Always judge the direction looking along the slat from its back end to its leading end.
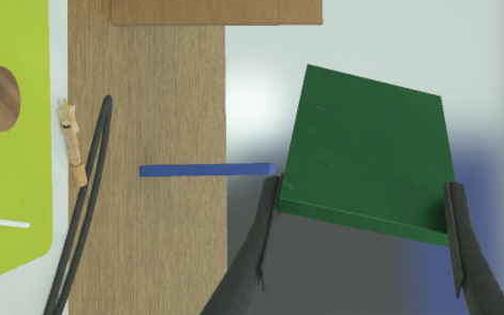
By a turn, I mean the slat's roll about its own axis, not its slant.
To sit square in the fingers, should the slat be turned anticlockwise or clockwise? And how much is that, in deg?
Anticlockwise, 14°
